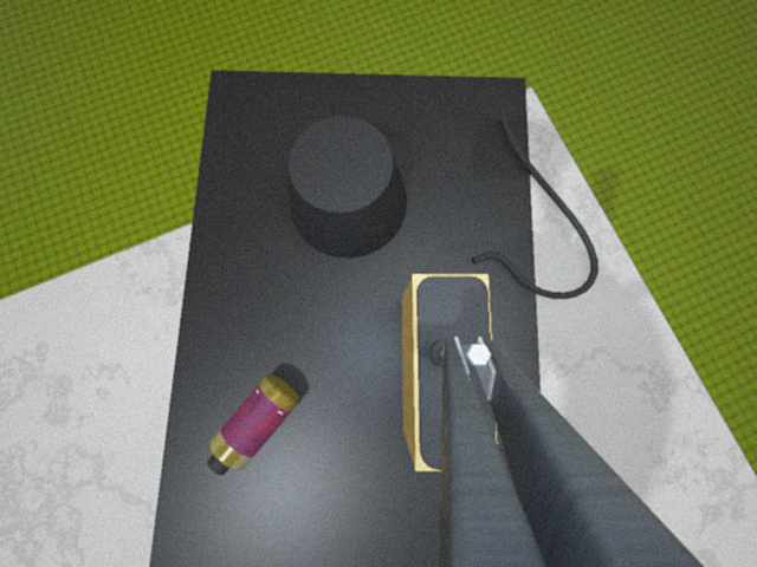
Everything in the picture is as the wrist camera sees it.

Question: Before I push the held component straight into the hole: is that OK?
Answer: Yes. It's lined up and straight, so push it straight in.
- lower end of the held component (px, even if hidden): (448, 353)
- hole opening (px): (445, 353)
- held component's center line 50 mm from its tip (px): (471, 354)
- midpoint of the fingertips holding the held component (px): (466, 349)
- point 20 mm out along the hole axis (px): (452, 354)
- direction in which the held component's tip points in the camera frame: [0.00, 0.18, 0.98]
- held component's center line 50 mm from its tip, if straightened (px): (471, 354)
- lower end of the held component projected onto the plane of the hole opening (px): (445, 353)
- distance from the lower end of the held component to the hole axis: 0.2 mm
